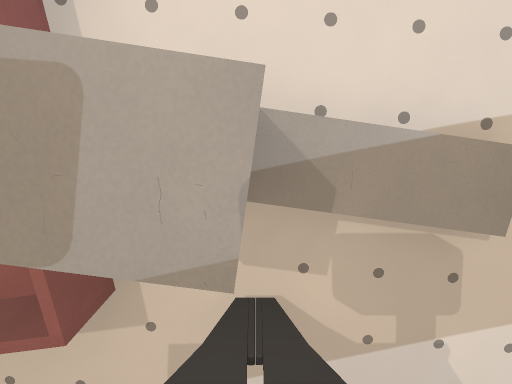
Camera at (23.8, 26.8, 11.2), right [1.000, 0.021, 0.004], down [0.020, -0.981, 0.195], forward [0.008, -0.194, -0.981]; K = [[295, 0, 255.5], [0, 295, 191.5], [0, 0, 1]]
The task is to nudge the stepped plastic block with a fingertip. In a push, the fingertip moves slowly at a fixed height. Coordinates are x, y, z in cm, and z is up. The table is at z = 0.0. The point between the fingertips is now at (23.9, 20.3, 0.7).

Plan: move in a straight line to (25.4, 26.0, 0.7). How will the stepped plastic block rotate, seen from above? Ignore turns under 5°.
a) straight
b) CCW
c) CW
b
